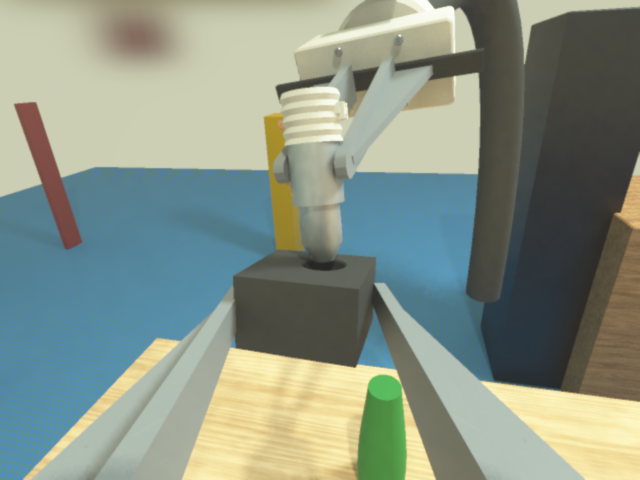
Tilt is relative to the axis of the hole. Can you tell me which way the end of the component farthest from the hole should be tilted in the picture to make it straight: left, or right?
Right

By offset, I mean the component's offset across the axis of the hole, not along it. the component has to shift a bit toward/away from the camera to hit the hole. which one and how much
toward, 4.3 mm

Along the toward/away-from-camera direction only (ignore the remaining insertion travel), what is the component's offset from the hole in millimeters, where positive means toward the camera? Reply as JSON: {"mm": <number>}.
{"mm": -4.3}

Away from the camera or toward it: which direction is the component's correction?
Toward the camera.
